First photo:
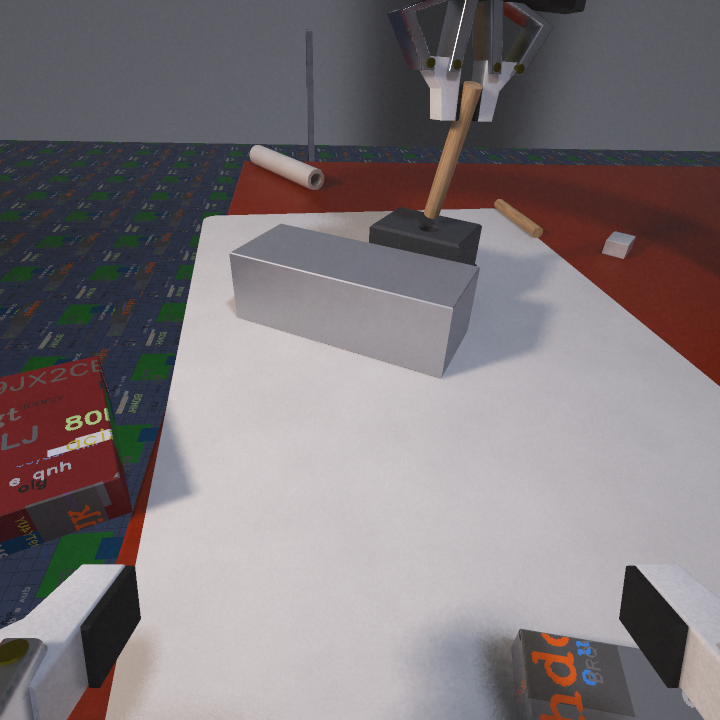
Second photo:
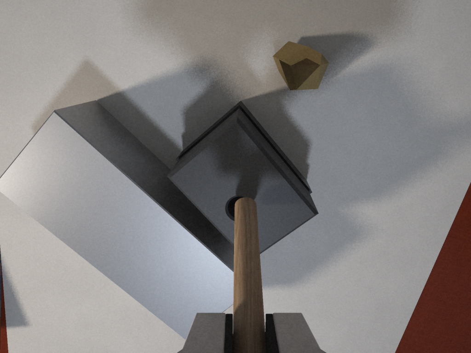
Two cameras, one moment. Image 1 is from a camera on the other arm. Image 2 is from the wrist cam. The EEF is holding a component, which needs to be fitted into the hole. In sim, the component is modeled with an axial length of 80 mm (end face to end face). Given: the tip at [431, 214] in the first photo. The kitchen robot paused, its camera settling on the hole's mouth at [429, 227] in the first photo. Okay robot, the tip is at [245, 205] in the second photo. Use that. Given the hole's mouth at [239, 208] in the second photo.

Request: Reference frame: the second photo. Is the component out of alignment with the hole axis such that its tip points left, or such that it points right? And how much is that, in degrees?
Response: left, 3°

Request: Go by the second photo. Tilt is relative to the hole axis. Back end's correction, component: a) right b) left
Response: b

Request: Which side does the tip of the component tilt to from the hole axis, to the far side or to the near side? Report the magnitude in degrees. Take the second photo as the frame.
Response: near side, 16°

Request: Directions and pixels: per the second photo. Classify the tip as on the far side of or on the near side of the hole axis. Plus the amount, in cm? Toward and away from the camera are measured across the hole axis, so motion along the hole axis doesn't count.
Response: near side, 0.50 cm
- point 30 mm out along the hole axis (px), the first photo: [435, 180]
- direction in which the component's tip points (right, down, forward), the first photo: [-0.17, 0.63, 0.76]
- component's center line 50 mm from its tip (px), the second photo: [248, 301]
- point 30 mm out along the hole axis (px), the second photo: [237, 240]
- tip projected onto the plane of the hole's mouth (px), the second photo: [245, 199]
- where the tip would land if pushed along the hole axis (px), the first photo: [429, 224]

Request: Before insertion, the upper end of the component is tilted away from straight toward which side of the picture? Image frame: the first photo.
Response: Right

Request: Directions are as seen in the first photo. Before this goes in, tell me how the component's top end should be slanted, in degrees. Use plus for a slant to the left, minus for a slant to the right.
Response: +10°
